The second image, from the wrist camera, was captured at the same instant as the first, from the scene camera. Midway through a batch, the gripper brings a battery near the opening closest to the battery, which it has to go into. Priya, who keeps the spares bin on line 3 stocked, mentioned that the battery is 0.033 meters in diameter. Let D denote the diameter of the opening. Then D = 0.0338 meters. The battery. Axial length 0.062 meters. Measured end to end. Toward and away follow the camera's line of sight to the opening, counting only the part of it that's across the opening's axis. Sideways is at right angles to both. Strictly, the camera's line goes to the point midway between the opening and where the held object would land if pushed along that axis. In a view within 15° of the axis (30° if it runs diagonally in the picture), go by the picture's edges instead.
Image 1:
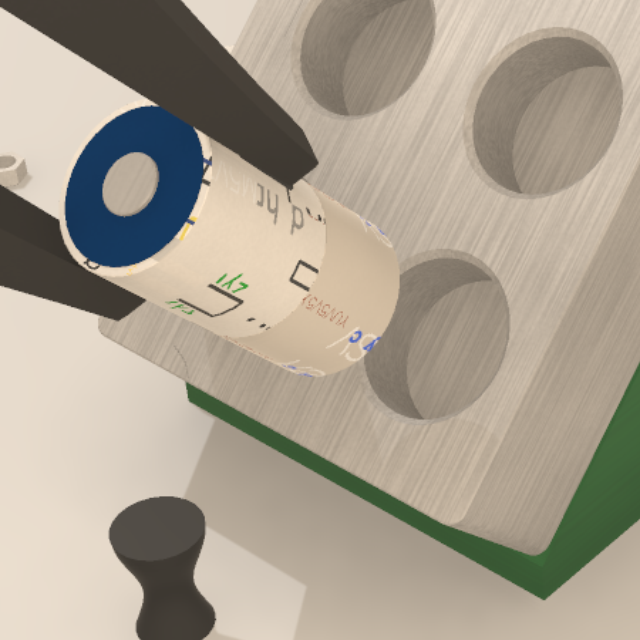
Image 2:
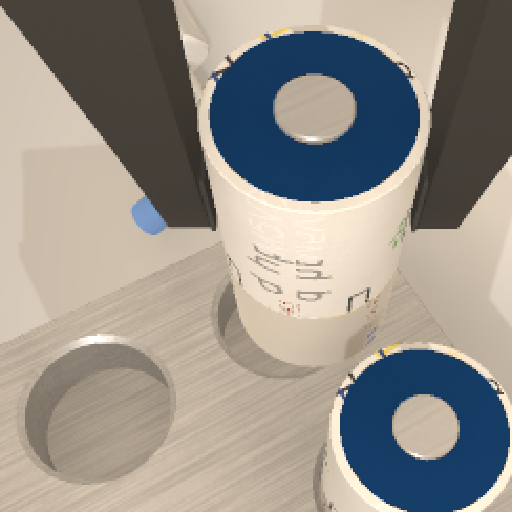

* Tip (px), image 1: (328, 296)
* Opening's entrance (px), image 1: (430, 336)
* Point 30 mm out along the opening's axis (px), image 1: (348, 296)
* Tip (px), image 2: (312, 296)
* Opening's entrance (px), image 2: (284, 310)
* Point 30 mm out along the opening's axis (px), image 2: (283, 248)
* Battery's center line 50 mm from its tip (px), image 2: (314, 158)
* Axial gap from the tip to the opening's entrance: 22.7 mm
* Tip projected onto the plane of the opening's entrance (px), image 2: (310, 338)
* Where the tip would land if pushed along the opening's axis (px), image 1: (390, 326)
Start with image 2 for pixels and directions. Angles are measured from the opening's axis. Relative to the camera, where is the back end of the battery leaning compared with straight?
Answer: Toward the camera
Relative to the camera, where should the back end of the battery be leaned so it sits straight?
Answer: Away from the camera
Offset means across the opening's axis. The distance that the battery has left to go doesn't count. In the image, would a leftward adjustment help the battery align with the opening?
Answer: Yes
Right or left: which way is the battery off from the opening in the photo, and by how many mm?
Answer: Right, 6.5 mm
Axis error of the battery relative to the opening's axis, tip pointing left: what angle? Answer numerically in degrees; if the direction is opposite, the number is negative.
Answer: -1
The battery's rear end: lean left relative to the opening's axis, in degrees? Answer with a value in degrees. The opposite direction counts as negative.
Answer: +1
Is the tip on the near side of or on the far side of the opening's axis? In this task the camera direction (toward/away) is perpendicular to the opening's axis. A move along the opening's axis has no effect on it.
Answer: Near side
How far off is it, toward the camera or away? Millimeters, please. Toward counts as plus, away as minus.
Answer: +7.6 mm
